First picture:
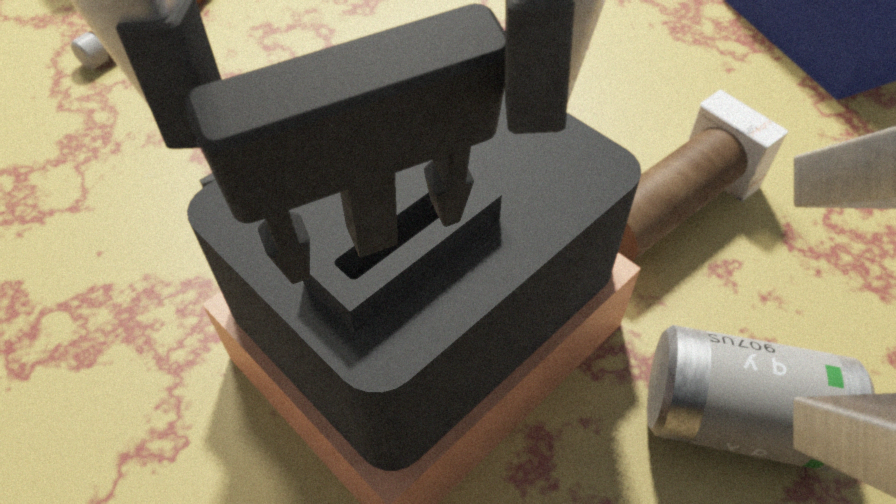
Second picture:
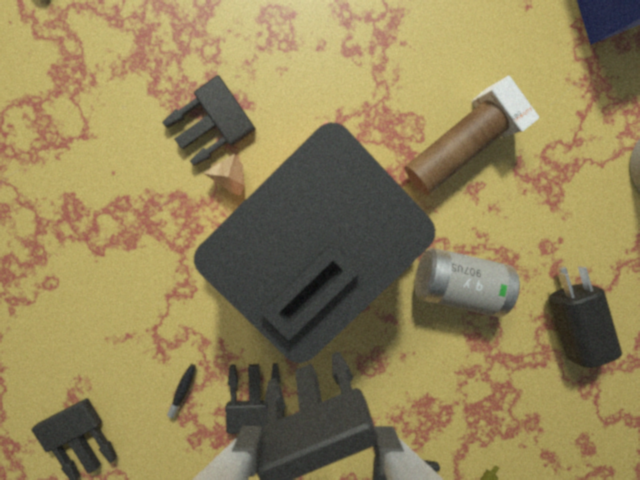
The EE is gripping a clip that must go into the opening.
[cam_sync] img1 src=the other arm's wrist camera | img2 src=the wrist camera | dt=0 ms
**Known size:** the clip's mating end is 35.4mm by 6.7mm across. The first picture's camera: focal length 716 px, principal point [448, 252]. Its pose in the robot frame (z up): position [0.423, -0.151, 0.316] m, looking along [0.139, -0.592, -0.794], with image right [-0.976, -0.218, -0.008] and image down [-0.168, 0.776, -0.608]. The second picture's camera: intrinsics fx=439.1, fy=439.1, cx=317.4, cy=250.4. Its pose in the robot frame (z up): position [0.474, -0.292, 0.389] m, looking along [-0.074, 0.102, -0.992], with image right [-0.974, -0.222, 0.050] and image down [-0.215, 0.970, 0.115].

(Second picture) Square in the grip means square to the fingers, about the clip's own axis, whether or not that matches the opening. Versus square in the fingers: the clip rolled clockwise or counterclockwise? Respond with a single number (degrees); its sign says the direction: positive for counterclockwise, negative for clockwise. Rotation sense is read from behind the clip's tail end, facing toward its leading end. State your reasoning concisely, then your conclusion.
Across its leading end, its midline runs from [270, 387] to [342, 357]
Square in the fingers, that would run from [267, 374] to [345, 369]
So it's rolled about 23° counterclockwise
=> 23
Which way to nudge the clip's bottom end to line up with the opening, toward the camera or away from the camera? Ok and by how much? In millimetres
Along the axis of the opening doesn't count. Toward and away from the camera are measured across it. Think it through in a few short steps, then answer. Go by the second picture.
The second picture: leading end at [306, 372], opening at [310, 292]
The first picture: leading end at [372, 236], opening at [403, 227]
Let g be the gap along the axis, d the offset away from the second picture's camera, and s the offset to the right in the second picture
s ≈ -5.4 mm
In the second picture it looks 31.7 mm out along the axis: 0.21 g + 0.98 d + 0.06 s = 31.7
In the first picture it looks -1.1 mm out along the axis: 0.64 g - 0.77 d - 0.01 s = -1.1
Solving: g = 29.8 mm, d = 26.3 mm
=> Toward, 26.3 mm
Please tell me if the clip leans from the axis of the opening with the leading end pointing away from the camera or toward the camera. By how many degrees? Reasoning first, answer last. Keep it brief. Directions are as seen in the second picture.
If it were straight, the clip would be seen about 22° from end-on
It's seen about 35° from end-on
Its tail end leans 35 - 22 = 13° away from the camera, so its leading end points toward the camera
=> Toward, 13 deg
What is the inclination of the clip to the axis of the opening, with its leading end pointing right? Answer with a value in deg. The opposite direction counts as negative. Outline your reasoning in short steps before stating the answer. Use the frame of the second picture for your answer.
Leading end at [306, 372]
30 mm back along its center line: [313, 423]
If it were straight, that would be at [308, 406]
The difference has a component of 3.0 px right
At about 2.93 px/mm, that's 3.0 / 2.93 = 1.0 mm
Its tail end leans asin(1.0 / 30) = 2° that way, so its leading end points left
=> -2
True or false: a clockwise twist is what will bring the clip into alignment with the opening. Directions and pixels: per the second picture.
False
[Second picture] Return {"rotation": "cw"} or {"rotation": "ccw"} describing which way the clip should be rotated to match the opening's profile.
{"rotation": "ccw"}
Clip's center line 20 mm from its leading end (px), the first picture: [365, 178]
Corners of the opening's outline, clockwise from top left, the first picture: [331, 262], [447, 178], [469, 194], [353, 281]
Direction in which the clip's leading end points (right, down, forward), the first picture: [-0.05, 0.42, 0.91]
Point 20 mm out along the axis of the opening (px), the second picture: [312, 302]
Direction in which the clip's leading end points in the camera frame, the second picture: [-0.10, -0.33, 0.94]
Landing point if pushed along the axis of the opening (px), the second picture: [304, 347]
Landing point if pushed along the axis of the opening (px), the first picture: [385, 325]
